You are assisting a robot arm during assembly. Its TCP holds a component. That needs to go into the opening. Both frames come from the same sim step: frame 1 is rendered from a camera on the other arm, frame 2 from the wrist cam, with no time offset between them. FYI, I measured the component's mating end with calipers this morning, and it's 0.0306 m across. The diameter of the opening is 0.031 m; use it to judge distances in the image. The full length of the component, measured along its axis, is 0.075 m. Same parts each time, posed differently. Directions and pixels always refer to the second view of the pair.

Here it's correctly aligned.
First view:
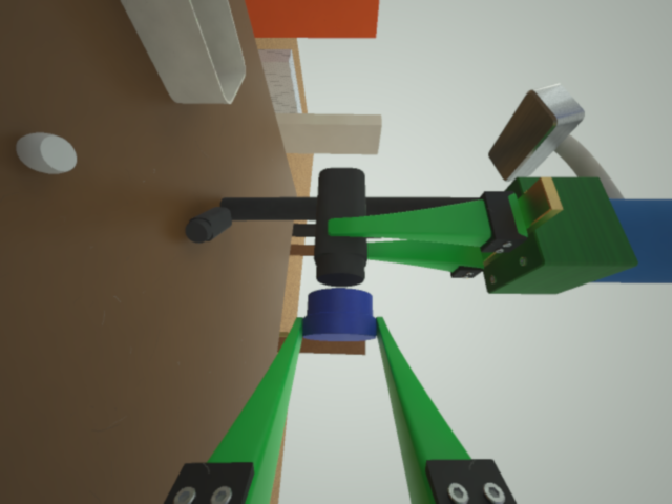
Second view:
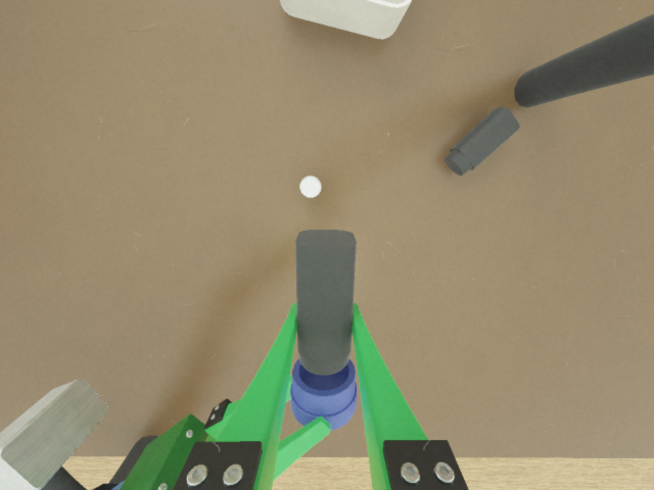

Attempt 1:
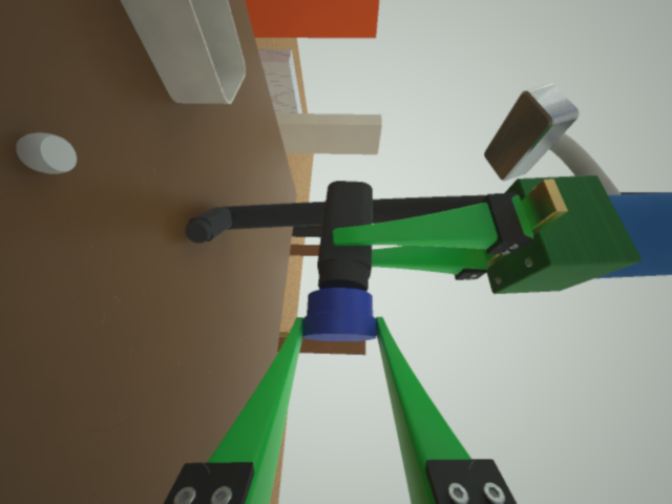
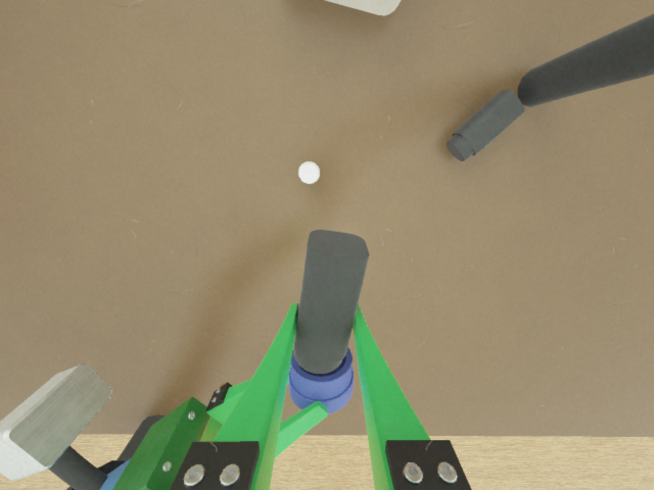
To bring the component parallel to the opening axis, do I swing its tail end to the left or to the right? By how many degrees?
7.5 degrees left
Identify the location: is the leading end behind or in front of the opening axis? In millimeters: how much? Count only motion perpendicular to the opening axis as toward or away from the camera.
1.5 mm in front
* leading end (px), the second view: (318, 353)
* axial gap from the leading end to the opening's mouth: 3.6 mm

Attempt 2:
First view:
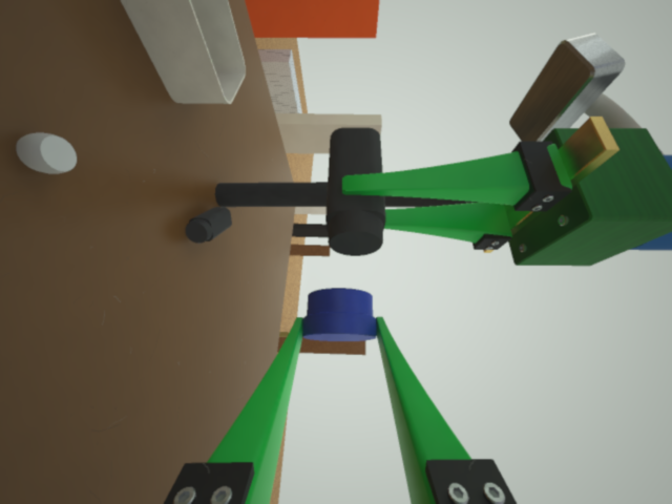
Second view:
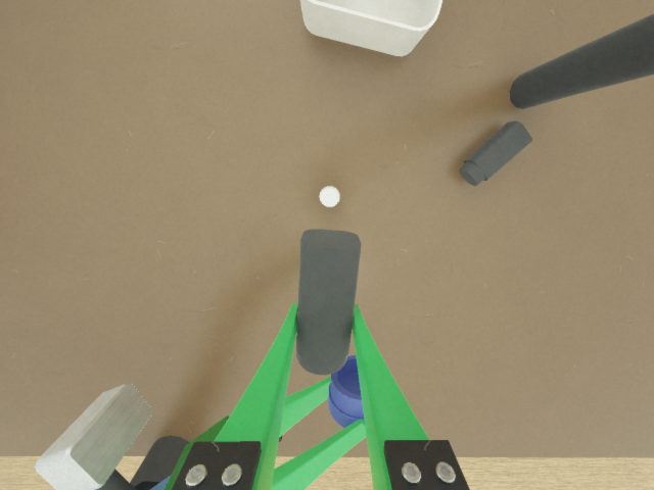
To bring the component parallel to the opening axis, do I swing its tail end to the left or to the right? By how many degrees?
3.1 degrees left
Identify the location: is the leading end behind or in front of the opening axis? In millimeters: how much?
10.7 mm in front
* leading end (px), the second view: (321, 356)
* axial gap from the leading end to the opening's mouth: 22.4 mm

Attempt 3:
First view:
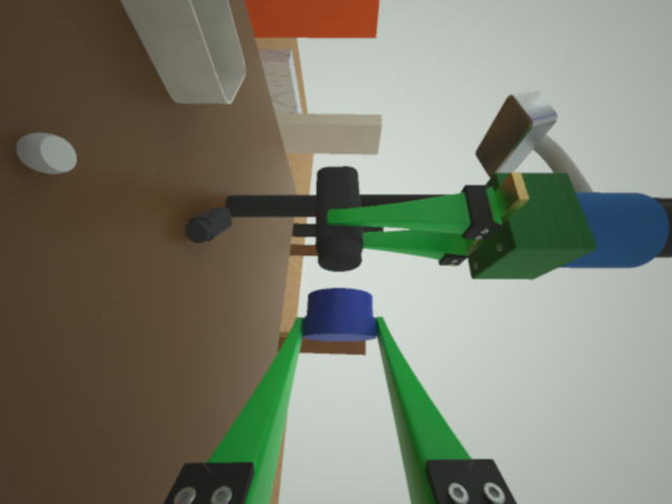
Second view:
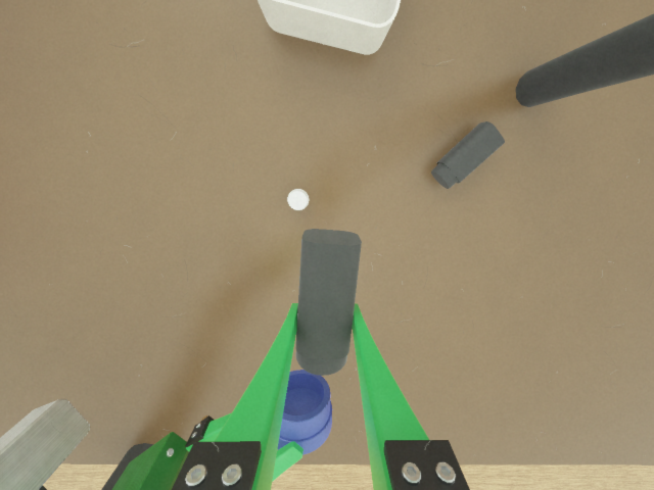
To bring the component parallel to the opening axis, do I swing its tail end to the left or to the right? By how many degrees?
3.7 degrees left
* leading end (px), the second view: (321, 357)
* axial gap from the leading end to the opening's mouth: 25.9 mm

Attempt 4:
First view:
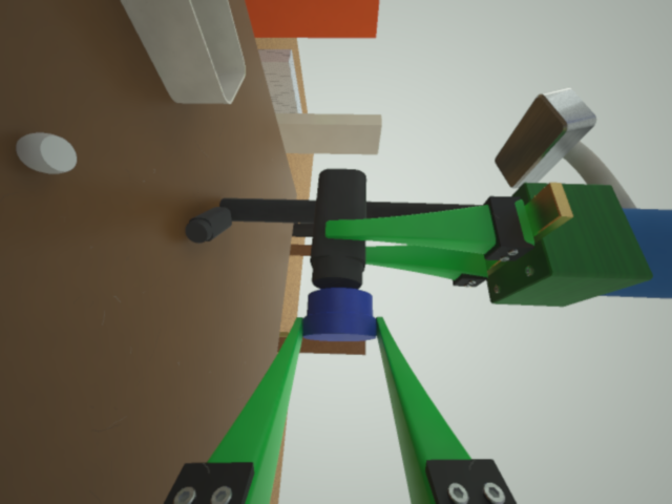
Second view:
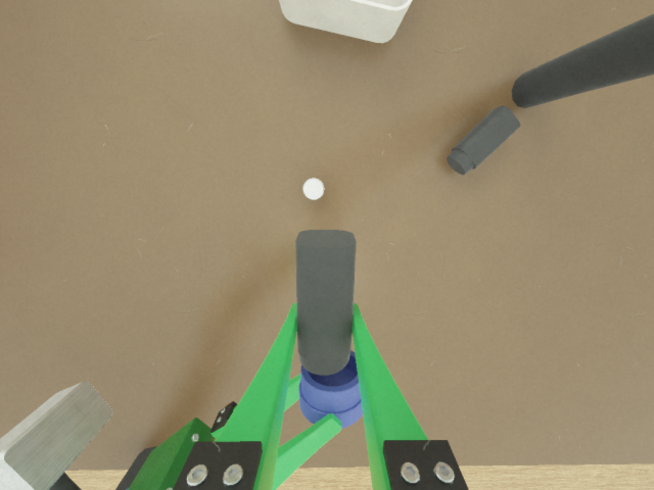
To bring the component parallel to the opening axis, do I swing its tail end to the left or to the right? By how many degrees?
1.1 degrees left
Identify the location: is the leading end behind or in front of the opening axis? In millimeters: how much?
1.9 mm behind
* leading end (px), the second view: (324, 356)
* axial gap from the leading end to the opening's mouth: 5.4 mm

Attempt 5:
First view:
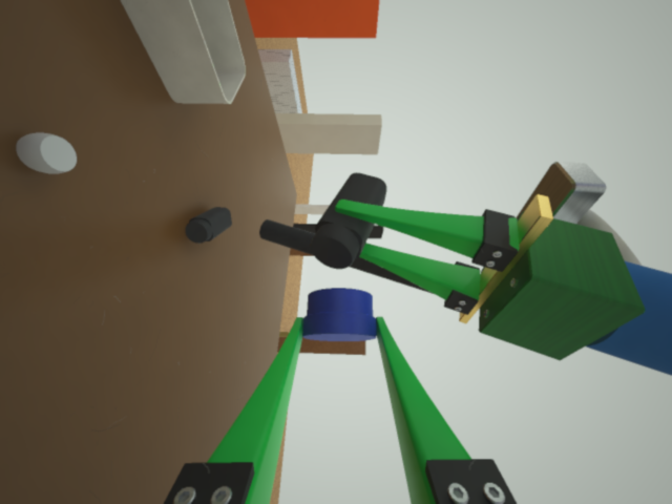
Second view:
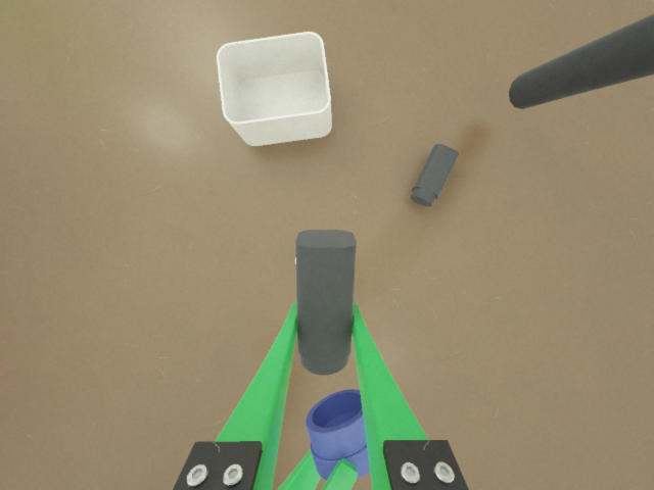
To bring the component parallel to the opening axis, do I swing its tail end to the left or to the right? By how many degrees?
14.6 degrees left
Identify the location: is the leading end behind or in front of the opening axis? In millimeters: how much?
6.3 mm behind
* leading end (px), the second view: (324, 356)
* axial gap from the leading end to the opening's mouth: 27.9 mm
